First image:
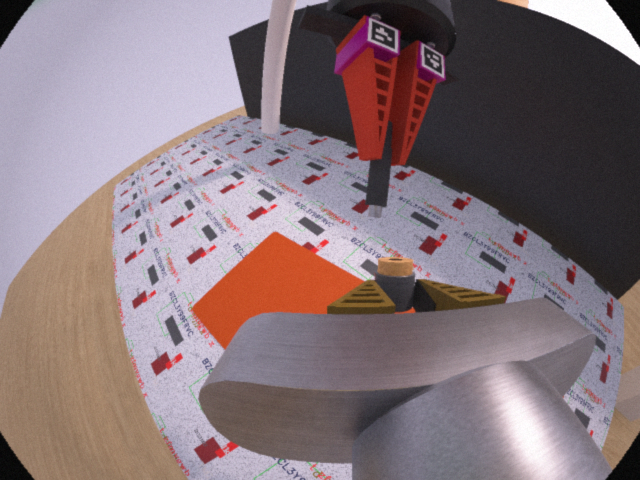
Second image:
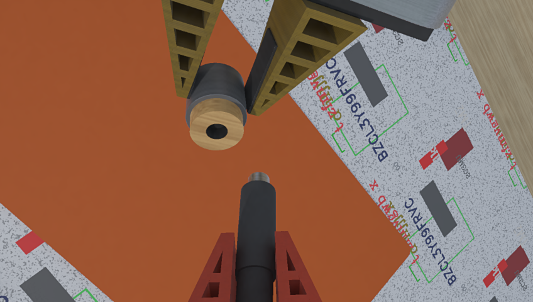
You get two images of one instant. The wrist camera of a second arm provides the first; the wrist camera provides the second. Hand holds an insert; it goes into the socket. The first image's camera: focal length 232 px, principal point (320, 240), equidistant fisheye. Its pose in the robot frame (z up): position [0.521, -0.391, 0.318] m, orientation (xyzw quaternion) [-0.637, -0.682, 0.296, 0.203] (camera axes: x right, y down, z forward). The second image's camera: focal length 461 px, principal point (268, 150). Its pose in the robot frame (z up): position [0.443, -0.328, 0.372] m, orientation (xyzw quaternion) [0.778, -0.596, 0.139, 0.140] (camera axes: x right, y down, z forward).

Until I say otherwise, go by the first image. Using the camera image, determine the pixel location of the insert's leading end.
(374, 217)
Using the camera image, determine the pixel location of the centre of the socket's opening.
(395, 259)
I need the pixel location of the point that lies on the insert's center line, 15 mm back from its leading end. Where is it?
(378, 185)
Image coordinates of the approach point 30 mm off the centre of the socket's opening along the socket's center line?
(396, 198)
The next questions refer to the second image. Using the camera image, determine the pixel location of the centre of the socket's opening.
(216, 131)
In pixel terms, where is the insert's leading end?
(258, 179)
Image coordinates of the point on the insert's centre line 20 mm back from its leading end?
(256, 232)
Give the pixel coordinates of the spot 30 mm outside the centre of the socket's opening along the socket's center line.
(218, 205)
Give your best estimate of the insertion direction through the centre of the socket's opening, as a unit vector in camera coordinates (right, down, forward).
[-0.10, -0.72, 0.69]
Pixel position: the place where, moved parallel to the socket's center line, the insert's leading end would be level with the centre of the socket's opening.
(253, 132)
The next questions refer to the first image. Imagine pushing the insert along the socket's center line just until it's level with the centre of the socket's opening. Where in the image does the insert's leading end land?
(373, 260)
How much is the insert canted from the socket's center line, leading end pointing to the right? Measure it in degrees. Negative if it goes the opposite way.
-7
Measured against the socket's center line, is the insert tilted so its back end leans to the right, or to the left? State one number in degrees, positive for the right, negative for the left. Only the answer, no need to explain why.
7
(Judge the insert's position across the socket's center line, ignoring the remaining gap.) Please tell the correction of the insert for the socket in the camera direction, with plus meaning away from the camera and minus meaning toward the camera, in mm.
+6 mm
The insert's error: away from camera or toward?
Toward the camera.
